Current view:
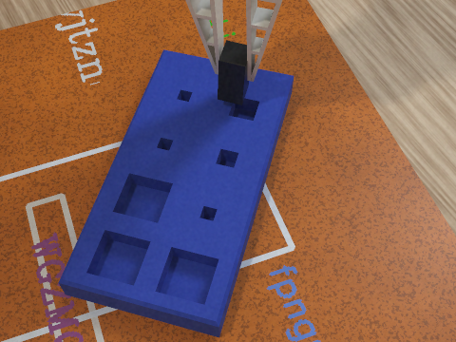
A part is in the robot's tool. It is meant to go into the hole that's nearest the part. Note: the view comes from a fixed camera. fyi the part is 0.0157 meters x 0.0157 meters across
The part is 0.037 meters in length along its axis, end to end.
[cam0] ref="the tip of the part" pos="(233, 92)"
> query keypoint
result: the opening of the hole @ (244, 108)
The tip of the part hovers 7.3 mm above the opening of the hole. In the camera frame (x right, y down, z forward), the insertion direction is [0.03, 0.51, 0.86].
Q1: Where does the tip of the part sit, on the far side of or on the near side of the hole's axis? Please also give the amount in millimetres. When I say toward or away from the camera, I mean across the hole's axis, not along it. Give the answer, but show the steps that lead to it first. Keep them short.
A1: Tip at (233, 92), hole at (244, 108)
Gap along the axis ≈ 7.3 mm
Pushed straight in, it lands at (233, 100)
Its miss has a component of 7.6 px to the far side
Scale that way ≈ 1.24 px/mm
Offset = 7.6 / 1.24 = 6.1 mm
Final answer: far side, 6.1 mm
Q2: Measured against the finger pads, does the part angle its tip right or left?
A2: left
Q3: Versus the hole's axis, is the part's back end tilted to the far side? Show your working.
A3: Tip at (233, 92)
30 mm back along its center line: (235, 61)
If it were straight, that would be at (233, 58)
The difference has a component of 2.1 px to the near side
At about 1.29 px/mm, that's 2.1 / 1.29 = 1.6 mm
Its back end leans asin(1.6 / 30) = 3° that way, so its tip points to the far side
Final answer: no
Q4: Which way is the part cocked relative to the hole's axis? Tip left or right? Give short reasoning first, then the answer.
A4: Tip at (233, 92)
30 mm back along its center line: (235, 61)
If it were straight, that would be at (233, 58)
The difference has a component of 2.0 px right
At about 1.73 px/mm, that's 2.0 / 1.73 = 1.2 mm
Its back end leans asin(1.2 / 30) = 2° that way, so its tip points left
Final answer: left
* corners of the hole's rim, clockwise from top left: (235, 96), (259, 101), (253, 120), (228, 115)
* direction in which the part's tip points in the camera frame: [-0.01, 0.46, 0.89]
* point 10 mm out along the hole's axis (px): (244, 97)
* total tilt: 4°
